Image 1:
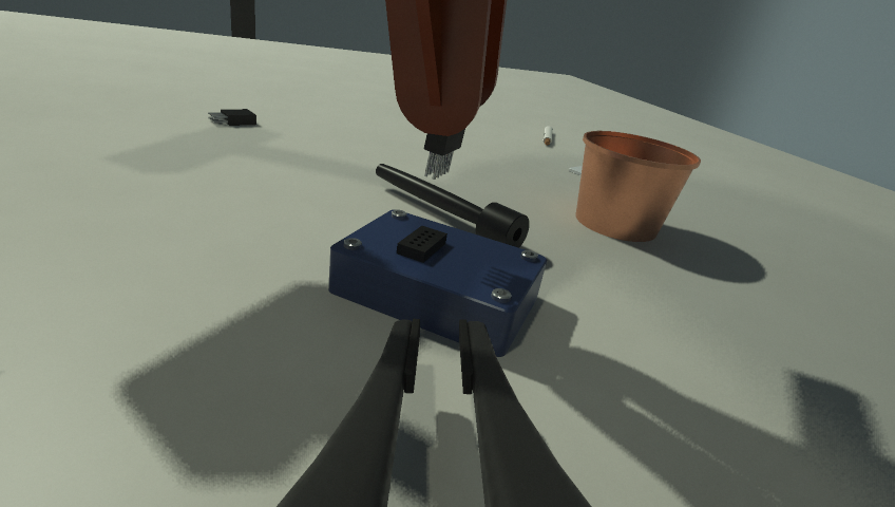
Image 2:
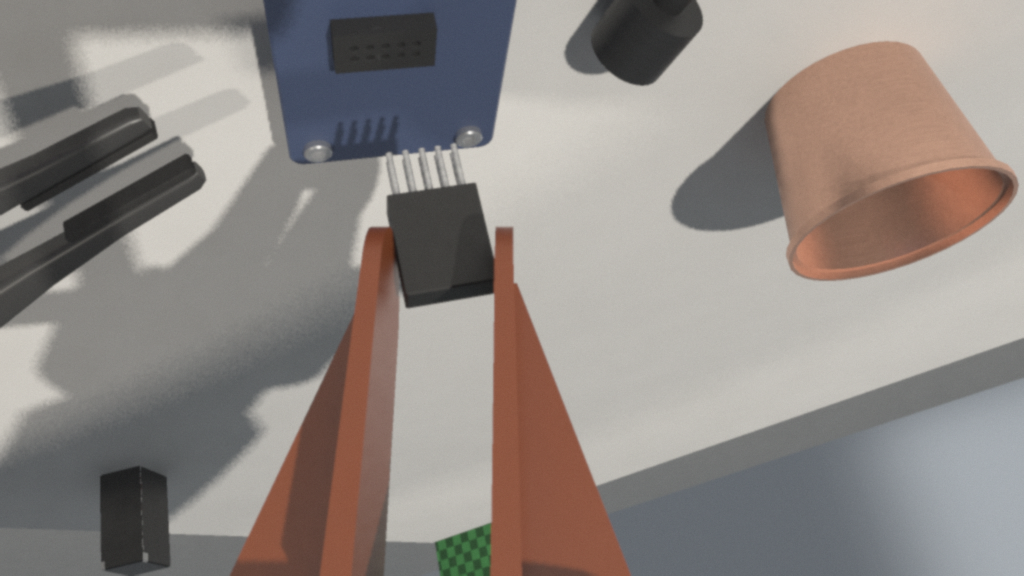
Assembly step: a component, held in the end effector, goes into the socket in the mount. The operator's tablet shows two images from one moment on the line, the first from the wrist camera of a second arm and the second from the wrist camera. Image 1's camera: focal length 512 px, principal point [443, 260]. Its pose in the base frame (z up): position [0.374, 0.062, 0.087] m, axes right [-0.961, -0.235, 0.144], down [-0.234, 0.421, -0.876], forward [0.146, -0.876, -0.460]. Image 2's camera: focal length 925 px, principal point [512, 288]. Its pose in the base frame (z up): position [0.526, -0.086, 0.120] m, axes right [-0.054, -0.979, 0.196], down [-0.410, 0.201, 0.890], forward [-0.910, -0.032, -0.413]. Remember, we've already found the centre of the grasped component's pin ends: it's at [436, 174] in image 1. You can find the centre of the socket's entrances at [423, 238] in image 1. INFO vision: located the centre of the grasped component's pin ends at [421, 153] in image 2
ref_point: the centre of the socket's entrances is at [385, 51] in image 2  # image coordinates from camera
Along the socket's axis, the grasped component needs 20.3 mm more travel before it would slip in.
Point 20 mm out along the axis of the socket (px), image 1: [431, 176]
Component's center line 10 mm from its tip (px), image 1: [444, 141]
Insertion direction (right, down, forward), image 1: [-0.14, 0.88, 0.46]
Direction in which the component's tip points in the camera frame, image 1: [-0.23, 0.86, 0.45]
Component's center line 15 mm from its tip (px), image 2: [440, 239]
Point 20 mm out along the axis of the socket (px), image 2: [403, 152]
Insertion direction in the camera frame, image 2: [-0.20, -0.89, 0.41]
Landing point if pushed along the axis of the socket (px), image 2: [402, 51]
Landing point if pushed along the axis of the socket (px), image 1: [427, 235]
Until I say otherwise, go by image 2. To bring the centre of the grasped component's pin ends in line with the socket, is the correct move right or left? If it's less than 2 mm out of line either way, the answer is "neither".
Left
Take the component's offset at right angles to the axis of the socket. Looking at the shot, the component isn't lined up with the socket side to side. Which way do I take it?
Left
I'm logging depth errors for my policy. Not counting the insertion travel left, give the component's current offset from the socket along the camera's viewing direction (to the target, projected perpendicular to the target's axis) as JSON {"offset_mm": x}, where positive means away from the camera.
{"offset_mm": 0.6}
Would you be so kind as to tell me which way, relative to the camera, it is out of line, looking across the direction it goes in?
Away from the camera
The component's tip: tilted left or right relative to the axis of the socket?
Left
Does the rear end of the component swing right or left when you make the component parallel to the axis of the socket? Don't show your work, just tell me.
Left
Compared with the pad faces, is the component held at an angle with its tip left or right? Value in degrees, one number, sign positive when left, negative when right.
13
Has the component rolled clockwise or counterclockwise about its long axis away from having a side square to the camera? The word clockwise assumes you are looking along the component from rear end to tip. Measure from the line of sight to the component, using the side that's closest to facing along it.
Clockwise
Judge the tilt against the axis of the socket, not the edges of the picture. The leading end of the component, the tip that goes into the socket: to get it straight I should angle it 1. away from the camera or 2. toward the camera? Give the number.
1
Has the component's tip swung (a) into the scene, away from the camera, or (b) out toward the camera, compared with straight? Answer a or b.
b
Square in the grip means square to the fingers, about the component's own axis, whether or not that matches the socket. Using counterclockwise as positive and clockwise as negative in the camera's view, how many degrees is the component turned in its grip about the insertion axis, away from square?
-7°
